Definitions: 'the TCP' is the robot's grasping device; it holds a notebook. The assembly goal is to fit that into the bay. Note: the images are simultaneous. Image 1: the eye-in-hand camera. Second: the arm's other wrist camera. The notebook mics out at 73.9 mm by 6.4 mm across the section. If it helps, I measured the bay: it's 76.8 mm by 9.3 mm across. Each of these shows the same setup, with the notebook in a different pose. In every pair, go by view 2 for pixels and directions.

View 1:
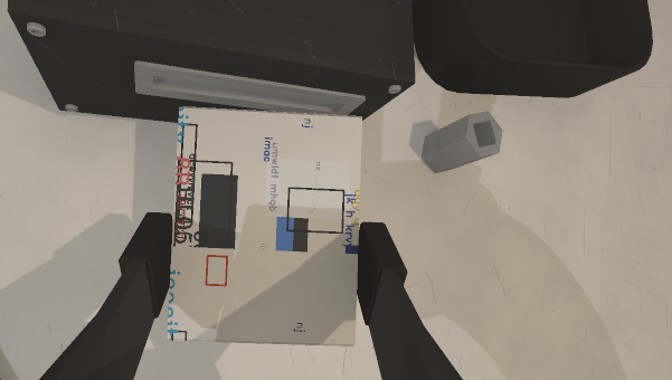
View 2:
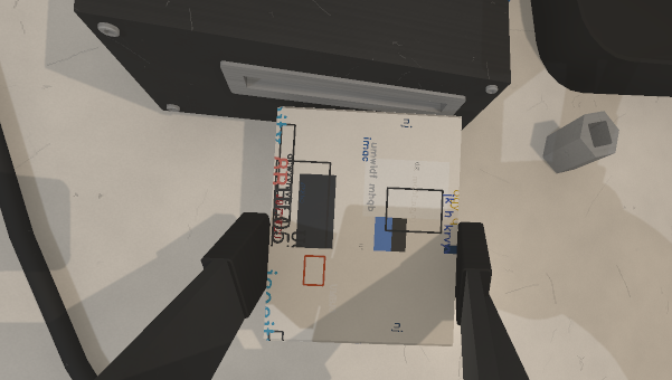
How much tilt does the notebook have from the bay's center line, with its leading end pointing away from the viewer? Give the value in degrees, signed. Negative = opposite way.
-2

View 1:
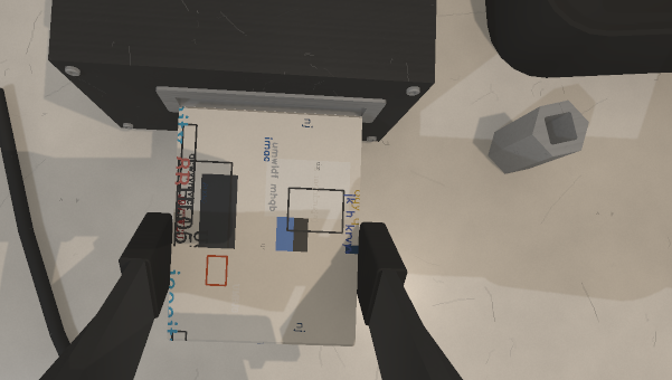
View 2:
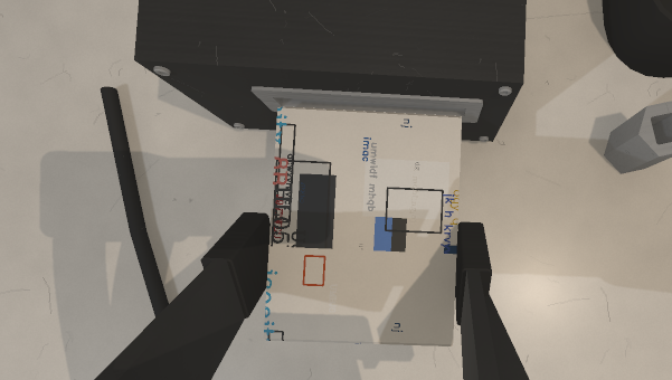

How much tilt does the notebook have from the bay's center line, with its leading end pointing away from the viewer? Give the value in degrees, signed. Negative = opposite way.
0

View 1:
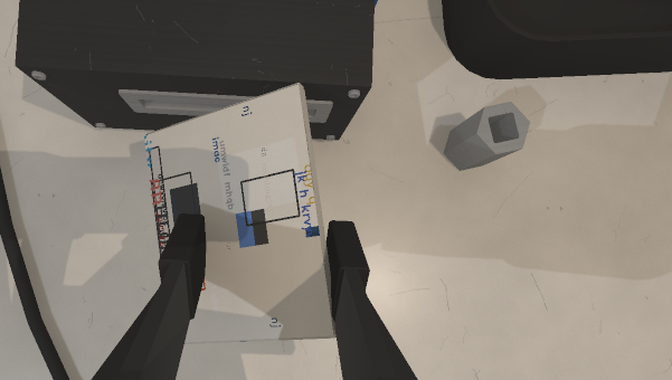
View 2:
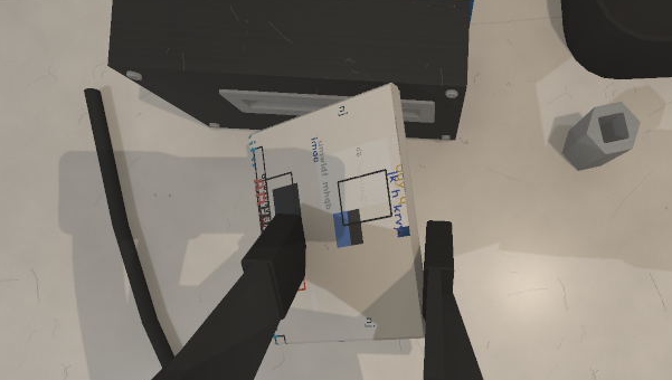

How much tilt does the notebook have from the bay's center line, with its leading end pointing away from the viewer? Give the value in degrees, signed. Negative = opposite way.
3

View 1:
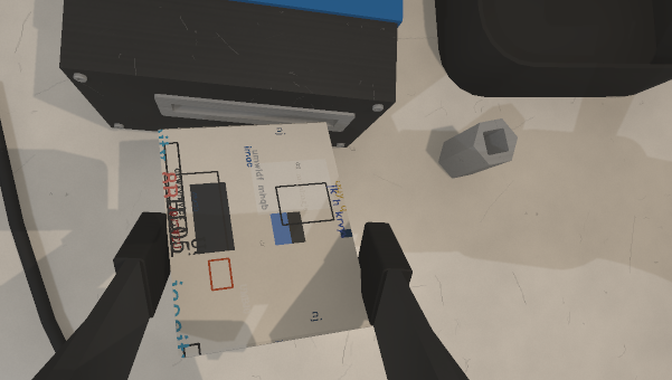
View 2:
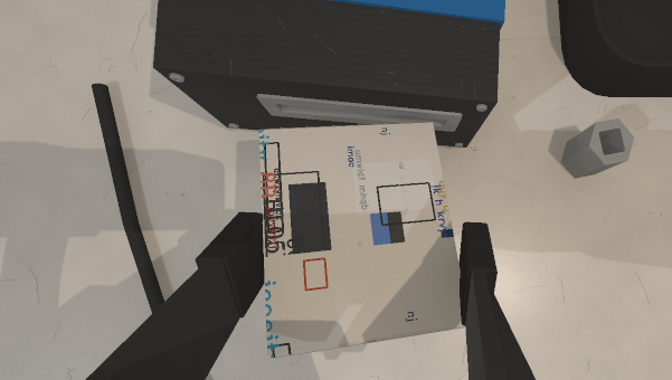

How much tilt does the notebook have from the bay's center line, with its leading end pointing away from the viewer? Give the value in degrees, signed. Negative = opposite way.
16

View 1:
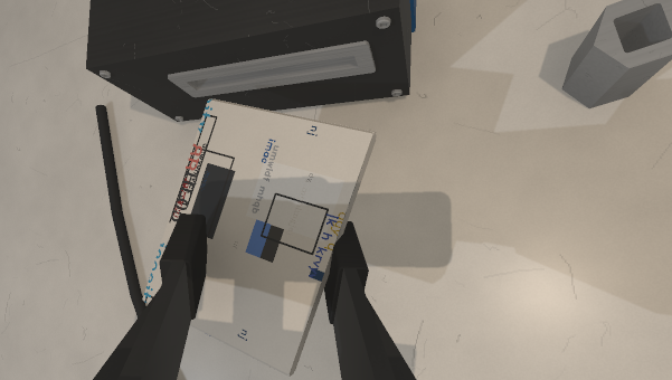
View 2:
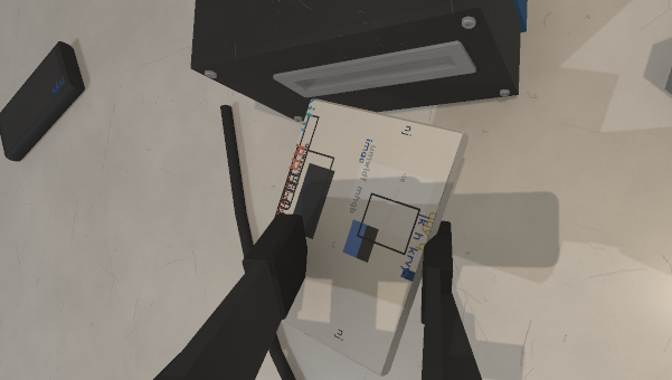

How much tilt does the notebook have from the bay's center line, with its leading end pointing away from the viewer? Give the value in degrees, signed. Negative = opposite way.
-8
